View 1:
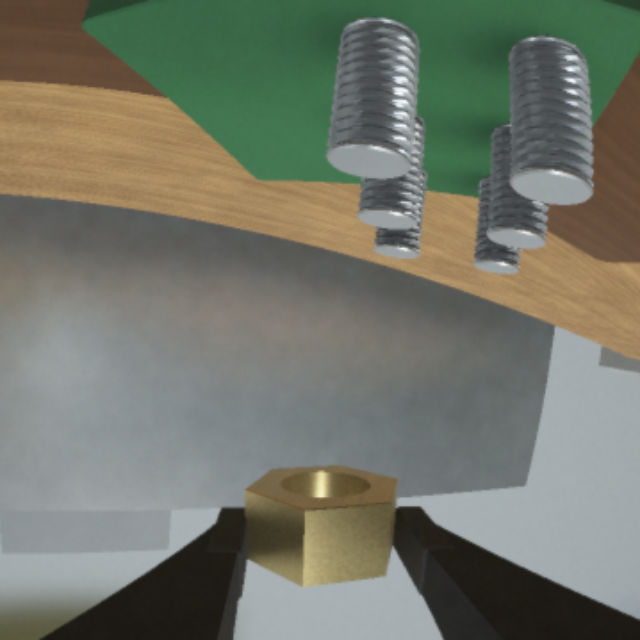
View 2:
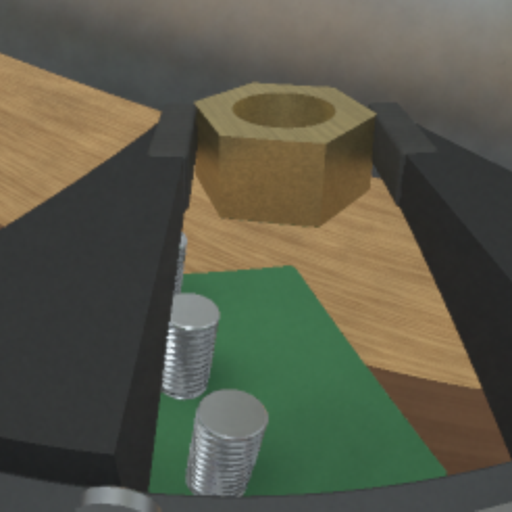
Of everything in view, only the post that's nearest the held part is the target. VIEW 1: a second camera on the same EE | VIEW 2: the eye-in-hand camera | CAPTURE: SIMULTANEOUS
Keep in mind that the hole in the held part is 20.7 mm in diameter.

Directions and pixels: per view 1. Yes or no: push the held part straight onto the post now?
No. Tilt the held part's rear end 7° to the left, pivoting on its leading end. Then guide it straight on.
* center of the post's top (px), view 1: (368, 164)
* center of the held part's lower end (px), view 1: (325, 483)
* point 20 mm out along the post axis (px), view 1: (359, 246)
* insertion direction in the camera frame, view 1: [0.13, -0.98, -0.18]
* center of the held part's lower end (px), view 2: (281, 184)
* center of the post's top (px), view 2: (233, 412)
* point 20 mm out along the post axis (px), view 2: (243, 365)
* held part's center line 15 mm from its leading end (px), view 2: (283, 118)
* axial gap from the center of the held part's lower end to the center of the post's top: 73.8 mm
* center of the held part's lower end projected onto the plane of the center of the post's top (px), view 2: (233, 412)
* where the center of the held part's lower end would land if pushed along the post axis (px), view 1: (368, 164)
